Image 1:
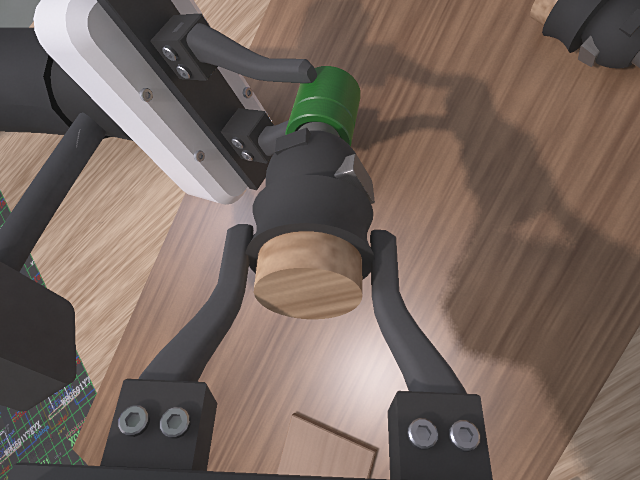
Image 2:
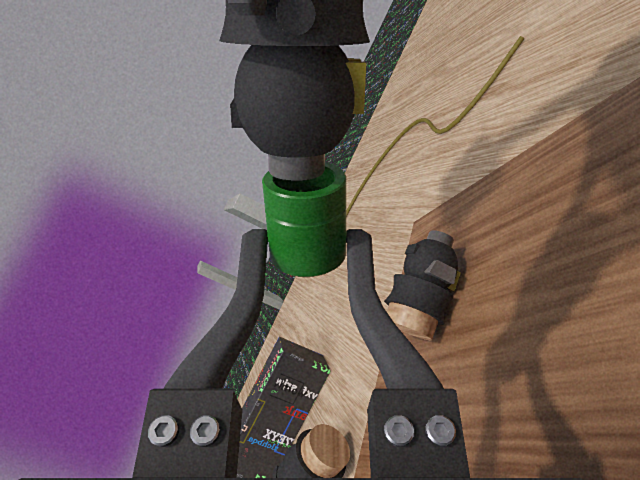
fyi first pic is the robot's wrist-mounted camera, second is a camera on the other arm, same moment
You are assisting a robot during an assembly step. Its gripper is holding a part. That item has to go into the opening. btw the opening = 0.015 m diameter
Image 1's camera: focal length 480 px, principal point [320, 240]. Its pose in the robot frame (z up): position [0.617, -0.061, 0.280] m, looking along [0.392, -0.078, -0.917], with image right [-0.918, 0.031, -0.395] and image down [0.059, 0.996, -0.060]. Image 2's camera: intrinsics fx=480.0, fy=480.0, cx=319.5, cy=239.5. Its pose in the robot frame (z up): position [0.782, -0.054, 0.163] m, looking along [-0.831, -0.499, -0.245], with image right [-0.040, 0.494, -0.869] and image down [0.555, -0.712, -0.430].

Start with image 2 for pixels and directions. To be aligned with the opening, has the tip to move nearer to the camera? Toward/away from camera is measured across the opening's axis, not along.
yes
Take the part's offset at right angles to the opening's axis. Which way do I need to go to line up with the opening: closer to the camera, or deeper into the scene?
Closer to the camera.
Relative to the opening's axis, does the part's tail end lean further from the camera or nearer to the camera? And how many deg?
further, 8°
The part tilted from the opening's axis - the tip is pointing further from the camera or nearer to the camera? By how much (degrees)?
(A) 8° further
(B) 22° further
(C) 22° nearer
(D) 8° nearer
D
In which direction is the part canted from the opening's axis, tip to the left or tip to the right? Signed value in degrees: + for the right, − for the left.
-2
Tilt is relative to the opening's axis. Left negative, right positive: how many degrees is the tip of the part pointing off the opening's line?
-2°
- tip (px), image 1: [317, 138]
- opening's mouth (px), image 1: [317, 140]
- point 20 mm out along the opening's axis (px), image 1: [305, 189]
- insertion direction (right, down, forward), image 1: [0.18, -0.82, 0.54]
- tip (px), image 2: [296, 171]
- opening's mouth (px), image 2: [304, 177]
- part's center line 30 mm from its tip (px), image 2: [295, 41]
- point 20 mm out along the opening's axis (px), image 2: [300, 96]
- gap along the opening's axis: 1 mm
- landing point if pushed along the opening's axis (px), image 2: [296, 175]
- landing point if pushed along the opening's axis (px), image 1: [318, 135]
